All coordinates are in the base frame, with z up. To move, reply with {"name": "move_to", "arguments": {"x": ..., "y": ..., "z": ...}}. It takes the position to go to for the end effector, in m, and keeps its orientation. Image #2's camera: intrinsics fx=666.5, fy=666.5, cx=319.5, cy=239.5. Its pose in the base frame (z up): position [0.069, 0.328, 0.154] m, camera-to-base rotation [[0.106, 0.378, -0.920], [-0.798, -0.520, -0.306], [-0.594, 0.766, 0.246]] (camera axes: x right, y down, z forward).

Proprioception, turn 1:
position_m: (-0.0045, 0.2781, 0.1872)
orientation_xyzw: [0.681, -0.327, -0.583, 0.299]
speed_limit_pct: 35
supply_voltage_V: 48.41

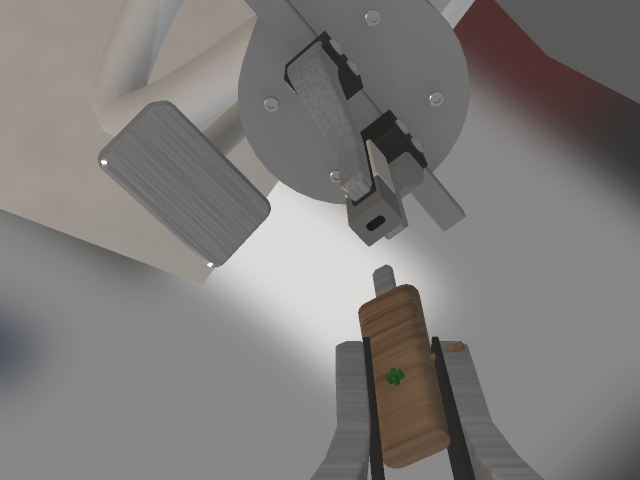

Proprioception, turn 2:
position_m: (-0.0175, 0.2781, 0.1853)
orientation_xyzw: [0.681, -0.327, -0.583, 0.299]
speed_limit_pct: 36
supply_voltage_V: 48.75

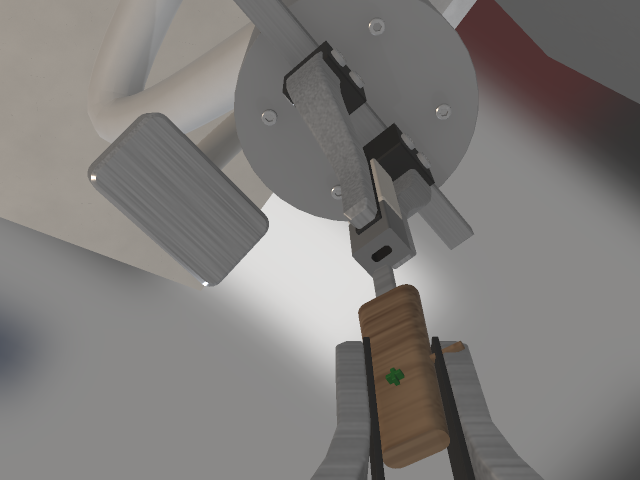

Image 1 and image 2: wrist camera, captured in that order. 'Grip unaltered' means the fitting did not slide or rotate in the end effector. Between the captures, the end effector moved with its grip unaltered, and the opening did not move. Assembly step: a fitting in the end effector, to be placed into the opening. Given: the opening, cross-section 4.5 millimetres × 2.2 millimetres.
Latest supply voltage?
48.75 V
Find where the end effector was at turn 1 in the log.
(-0.0045, 0.2781, 0.1872)
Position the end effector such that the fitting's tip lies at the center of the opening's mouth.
{"name": "move_to", "arguments": {"x": -0.0254, "y": 0.2768, "z": 0.1846}}
